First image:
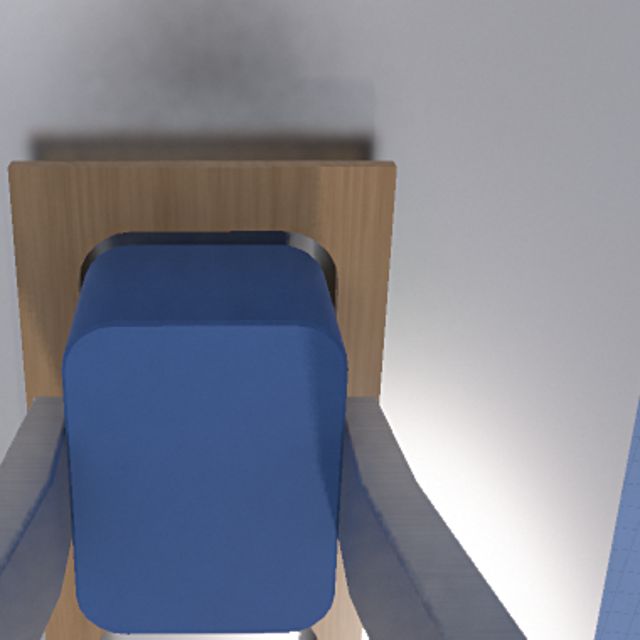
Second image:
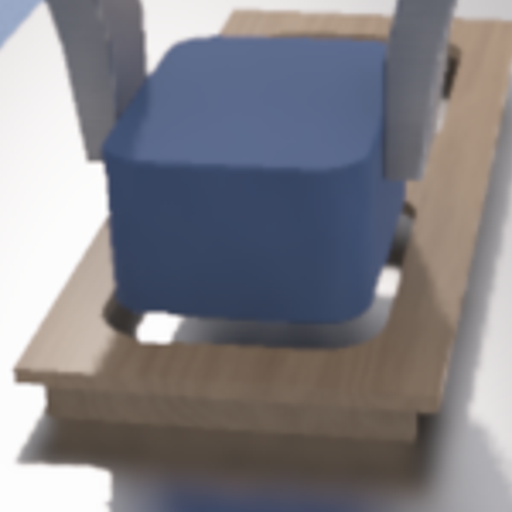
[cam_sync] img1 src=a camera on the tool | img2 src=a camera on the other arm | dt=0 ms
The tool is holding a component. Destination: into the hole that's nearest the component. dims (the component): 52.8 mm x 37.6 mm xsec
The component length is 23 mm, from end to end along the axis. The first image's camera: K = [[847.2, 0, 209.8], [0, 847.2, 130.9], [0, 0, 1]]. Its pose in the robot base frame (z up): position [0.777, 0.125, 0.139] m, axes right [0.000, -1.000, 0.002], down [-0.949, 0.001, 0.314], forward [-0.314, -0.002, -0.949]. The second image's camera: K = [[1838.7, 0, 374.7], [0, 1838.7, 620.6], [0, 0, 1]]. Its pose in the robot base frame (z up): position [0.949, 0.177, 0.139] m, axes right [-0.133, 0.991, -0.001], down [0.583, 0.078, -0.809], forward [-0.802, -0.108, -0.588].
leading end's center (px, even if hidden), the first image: (205, 389)
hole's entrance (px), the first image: (208, 386)
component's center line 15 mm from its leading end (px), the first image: (205, 451)
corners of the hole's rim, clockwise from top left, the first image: (75, 231), (341, 231), (325, 522), (91, 522)
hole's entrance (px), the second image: (267, 259)
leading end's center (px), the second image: (267, 243)
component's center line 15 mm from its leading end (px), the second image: (263, 149)
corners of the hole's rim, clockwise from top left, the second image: (174, 180), (422, 193), (377, 354), (86, 336)
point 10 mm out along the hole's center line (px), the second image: (264, 198)
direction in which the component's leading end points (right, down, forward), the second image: [0.01, 0.81, 0.59]
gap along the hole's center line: 3.4 mm
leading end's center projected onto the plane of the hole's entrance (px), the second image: (268, 264)
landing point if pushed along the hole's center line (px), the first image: (205, 377)

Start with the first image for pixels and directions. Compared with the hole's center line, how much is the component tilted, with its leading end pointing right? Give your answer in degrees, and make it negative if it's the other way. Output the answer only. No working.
0

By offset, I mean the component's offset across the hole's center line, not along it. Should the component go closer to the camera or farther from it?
Farther

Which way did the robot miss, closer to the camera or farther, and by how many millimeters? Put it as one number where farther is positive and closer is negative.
-1.6 mm
